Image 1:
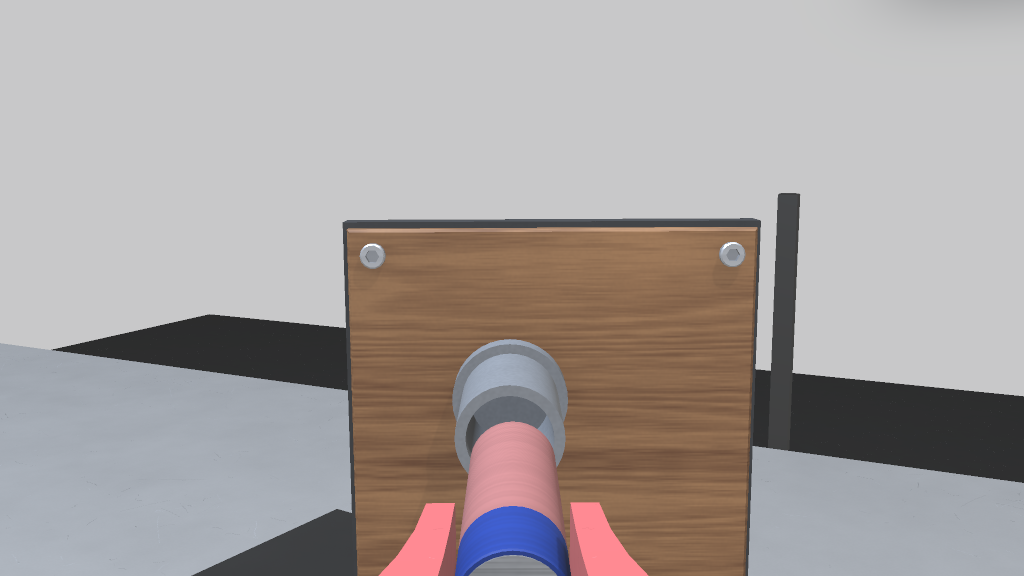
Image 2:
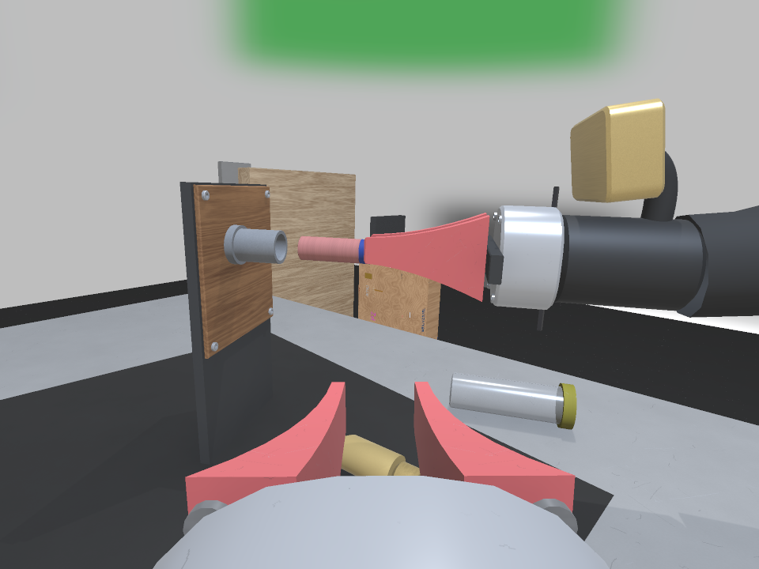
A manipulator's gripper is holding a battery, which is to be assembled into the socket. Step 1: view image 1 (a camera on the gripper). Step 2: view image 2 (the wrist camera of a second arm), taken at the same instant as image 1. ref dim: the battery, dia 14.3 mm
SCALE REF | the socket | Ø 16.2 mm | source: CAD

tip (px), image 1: [512, 461]
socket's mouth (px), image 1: [510, 439]
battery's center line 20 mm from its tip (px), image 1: [512, 507]
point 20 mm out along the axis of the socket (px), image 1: [509, 478]
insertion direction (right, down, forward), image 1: [0.00, -0.15, 0.99]
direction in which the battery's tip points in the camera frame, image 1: [0.00, -0.15, 0.99]
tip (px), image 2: [301, 247]
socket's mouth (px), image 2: [280, 247]
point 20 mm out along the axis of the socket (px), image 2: [312, 249]
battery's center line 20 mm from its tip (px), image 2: [333, 249]
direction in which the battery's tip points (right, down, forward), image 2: [-0.98, -0.07, 0.18]
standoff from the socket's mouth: 13.0 mm
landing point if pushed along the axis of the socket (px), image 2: [281, 246]
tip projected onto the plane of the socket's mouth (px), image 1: [512, 437]

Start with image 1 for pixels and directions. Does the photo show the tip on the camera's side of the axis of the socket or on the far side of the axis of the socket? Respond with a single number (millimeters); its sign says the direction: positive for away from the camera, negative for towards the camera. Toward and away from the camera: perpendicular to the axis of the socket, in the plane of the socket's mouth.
-0.3

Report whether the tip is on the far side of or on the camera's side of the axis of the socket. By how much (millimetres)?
0.3 mm to the camera's side

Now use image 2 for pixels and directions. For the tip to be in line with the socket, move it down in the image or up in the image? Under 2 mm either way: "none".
none
